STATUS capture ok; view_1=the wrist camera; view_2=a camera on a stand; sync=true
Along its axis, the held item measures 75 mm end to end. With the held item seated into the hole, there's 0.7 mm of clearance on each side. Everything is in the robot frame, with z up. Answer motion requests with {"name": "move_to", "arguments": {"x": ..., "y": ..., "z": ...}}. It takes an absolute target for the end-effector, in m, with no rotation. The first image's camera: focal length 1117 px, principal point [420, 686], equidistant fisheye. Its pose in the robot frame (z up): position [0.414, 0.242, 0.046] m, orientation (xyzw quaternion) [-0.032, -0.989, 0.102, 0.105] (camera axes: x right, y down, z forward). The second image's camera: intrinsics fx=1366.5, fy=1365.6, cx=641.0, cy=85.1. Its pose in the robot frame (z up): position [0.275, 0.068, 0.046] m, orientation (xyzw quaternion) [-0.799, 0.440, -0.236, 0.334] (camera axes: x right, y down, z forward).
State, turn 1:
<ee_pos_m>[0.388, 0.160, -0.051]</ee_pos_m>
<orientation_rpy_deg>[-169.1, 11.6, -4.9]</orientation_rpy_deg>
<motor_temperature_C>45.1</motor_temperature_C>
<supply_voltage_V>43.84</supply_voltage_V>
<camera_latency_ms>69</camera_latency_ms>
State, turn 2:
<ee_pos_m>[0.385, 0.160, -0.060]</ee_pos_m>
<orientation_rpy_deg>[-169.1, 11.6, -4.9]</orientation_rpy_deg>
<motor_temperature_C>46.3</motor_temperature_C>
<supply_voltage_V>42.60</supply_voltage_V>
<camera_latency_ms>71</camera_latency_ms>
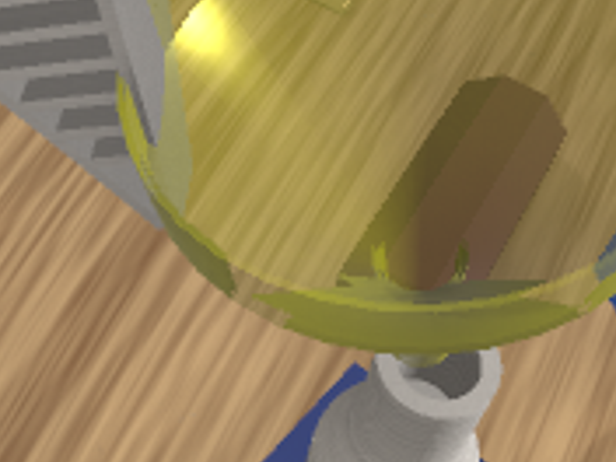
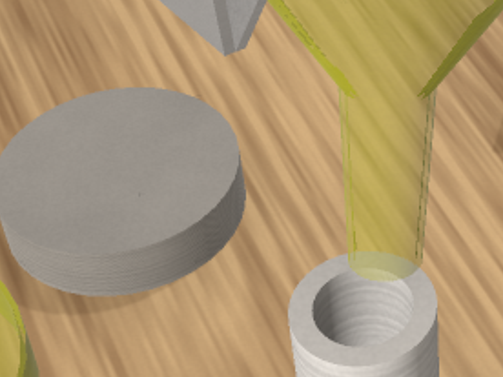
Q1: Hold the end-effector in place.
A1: {"name": "move_to", "arguments": {"x": 0.385, "y": 0.160, "z": -0.060}}
